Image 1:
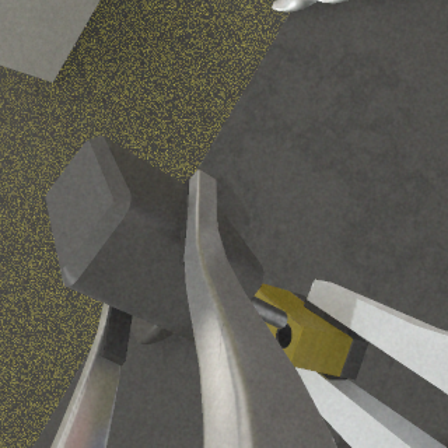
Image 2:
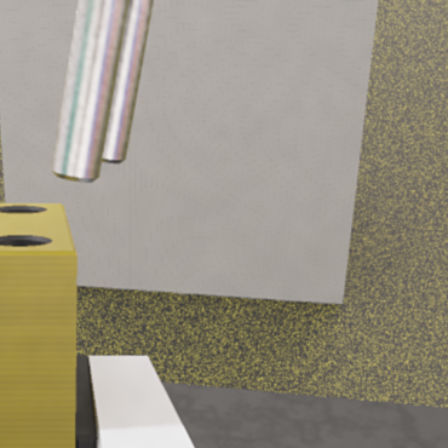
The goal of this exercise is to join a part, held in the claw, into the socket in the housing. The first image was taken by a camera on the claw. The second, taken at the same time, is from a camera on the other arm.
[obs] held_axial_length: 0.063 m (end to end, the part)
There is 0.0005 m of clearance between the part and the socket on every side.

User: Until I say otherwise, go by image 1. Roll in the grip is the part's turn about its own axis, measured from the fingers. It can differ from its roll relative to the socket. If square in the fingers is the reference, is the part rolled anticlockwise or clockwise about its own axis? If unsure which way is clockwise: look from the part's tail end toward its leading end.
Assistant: anticlockwise

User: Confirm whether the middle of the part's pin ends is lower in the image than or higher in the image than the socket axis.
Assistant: higher

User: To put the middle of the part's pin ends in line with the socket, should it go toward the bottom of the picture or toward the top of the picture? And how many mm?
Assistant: 5.5 mm down

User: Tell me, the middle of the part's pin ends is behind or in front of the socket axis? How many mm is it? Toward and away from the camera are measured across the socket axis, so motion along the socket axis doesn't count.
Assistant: 6.2 mm in front

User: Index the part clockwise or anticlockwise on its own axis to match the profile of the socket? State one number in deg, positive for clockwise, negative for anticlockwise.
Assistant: -12.9

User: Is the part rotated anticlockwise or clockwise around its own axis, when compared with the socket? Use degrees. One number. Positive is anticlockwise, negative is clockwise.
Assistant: -12.9

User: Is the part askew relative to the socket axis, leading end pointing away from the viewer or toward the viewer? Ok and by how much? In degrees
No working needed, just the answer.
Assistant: 3.1° away

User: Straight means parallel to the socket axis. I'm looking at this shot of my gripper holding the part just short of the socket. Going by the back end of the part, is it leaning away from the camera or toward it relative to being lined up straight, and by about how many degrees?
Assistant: Toward the camera, 3.1°
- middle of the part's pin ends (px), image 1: (265,296)
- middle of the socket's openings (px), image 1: (263,318)
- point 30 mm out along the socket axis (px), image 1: (177,295)
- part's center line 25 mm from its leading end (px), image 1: (199,261)
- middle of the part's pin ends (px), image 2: (91,169)
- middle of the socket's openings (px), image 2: (19,223)
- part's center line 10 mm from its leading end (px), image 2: (108,66)
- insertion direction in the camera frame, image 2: [0.00, 0.97, 0.23]
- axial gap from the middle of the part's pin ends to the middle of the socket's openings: 6.2 mm
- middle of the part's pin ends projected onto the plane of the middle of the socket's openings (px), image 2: (90,231)
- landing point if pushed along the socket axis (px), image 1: (282,300)
